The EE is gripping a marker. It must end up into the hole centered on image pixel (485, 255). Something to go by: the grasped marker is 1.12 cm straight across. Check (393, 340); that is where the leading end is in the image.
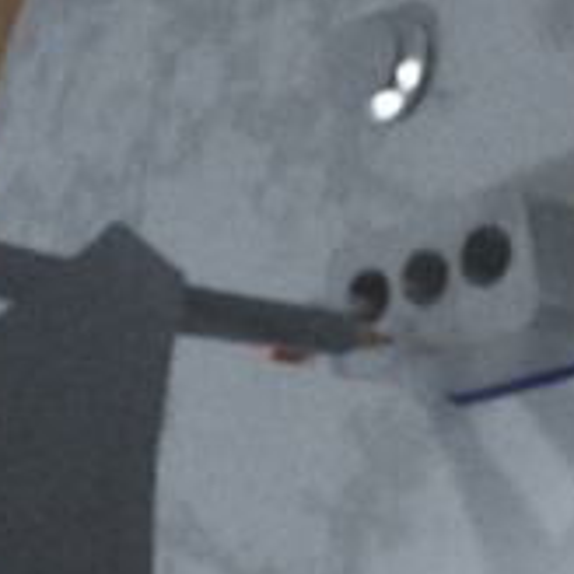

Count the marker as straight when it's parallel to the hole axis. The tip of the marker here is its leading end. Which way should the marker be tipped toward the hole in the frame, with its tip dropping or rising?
dropping
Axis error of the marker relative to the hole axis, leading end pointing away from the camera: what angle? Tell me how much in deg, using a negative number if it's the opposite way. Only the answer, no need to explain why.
+1
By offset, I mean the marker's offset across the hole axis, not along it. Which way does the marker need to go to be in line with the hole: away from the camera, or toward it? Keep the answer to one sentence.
It needs to go toward the camera.
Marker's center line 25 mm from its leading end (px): (320, 331)
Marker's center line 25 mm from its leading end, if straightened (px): (320, 326)
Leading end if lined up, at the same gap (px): (480, 254)
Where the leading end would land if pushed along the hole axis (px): (398, 341)
